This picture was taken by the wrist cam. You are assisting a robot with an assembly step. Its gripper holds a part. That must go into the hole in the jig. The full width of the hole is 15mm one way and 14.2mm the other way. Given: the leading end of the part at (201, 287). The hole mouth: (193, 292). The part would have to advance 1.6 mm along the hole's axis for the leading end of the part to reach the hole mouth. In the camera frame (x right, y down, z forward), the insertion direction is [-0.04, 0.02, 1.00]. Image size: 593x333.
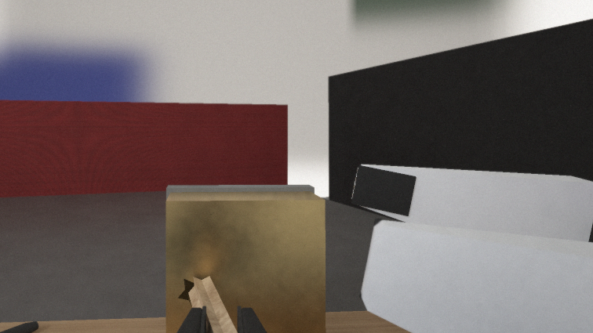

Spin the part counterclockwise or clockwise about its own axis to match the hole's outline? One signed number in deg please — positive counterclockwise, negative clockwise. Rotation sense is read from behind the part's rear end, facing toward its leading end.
0
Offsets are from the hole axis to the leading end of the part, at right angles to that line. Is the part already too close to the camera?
Yes
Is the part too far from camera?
No
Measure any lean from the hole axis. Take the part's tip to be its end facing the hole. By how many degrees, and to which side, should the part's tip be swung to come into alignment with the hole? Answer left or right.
7 degrees, right
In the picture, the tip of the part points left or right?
left
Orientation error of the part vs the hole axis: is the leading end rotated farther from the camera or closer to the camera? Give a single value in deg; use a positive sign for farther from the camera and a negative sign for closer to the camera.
3
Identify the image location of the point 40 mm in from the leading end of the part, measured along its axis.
(214, 320)
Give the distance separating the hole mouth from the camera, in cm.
21.9 cm
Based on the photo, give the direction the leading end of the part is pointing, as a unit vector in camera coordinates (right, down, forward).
[-0.16, 0.06, 0.98]
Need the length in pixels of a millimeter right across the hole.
2.2
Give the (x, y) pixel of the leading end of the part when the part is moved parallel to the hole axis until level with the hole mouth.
(201, 286)
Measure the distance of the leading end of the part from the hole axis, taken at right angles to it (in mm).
4 mm
